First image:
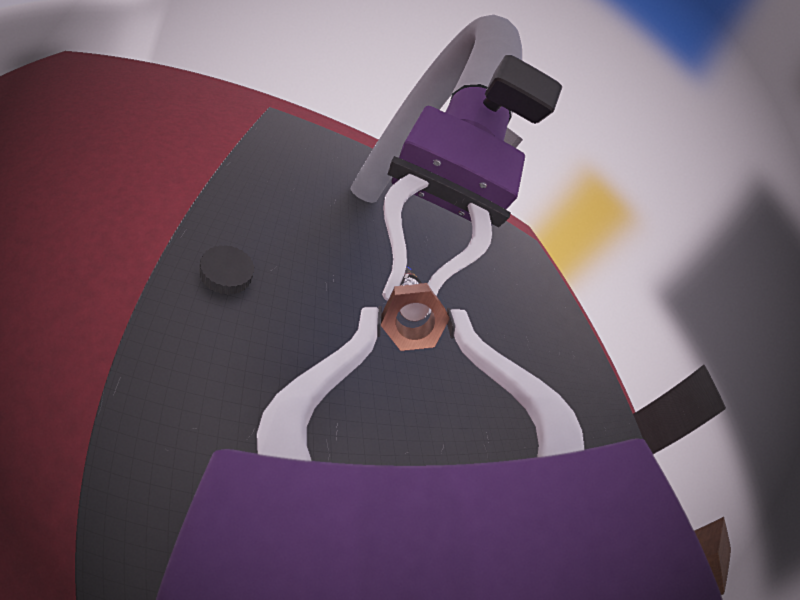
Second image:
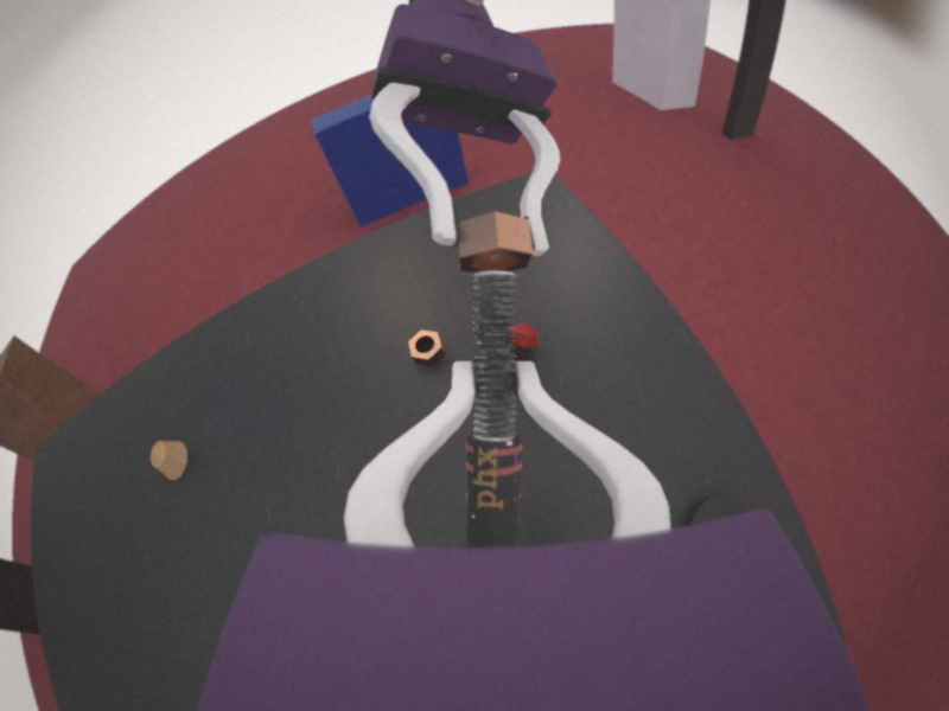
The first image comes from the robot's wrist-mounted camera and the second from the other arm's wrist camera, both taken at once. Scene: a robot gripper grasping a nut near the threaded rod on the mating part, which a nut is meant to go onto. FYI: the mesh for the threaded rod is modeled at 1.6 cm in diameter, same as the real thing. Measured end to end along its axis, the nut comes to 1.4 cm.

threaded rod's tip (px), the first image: (414, 306)
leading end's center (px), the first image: (413, 311)
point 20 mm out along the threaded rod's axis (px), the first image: (418, 315)
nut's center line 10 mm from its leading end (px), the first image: (414, 318)
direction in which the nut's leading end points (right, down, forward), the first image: [-0.01, -0.31, 0.95]
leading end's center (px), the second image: (495, 262)
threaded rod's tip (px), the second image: (494, 274)
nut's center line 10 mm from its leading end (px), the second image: (492, 238)
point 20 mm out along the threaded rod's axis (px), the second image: (493, 222)
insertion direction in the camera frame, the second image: [0.00, 1.00, 0.03]
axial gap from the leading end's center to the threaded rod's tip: 4.8 mm
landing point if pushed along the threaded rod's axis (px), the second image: (495, 275)
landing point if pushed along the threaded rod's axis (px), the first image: (412, 309)
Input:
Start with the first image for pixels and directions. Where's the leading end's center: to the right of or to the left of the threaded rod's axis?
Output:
left
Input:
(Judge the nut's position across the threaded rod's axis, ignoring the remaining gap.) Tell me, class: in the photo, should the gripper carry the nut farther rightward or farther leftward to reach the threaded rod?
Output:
It should carry it farther rightward.
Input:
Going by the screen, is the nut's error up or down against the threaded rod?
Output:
The error is down on the screen.
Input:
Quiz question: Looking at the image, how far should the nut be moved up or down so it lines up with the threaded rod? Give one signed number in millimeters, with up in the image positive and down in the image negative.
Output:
+1.4 mm
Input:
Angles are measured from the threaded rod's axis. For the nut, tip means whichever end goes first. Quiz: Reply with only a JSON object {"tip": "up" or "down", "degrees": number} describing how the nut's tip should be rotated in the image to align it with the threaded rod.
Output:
{"tip": "down", "degrees": 8}
